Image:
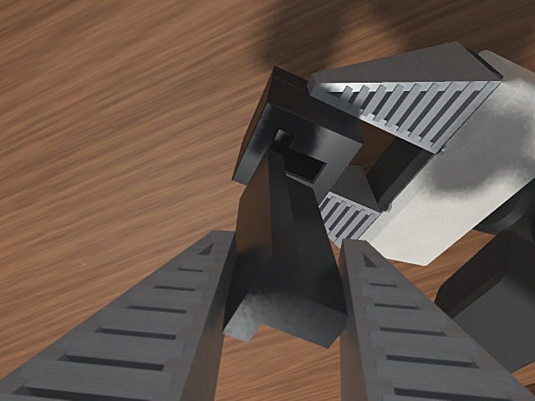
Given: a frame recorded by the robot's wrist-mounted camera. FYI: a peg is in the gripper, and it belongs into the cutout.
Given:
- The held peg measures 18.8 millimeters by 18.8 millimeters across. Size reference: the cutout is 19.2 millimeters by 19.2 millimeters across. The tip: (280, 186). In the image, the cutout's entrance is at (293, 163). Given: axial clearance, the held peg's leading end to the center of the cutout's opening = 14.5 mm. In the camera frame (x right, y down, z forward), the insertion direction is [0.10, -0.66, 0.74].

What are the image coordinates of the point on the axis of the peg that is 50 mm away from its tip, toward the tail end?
(292, 297)
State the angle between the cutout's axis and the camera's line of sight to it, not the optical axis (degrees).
36°
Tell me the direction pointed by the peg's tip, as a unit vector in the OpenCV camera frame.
[-0.01, -0.44, 0.90]
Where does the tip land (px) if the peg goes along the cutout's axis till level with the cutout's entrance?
(283, 159)
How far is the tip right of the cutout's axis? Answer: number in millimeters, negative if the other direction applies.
-3.6
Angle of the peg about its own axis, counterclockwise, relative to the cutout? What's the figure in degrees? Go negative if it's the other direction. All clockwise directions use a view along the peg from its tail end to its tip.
-5
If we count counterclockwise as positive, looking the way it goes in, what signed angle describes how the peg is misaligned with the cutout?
-5°
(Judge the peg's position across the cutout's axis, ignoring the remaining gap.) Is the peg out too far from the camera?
No
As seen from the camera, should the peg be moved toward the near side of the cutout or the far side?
far
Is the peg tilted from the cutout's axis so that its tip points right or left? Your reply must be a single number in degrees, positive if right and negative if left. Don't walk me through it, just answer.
-6
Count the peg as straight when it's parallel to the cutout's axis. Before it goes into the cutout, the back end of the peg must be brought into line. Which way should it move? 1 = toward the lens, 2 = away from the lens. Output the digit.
2
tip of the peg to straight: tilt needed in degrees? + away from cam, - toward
-16°
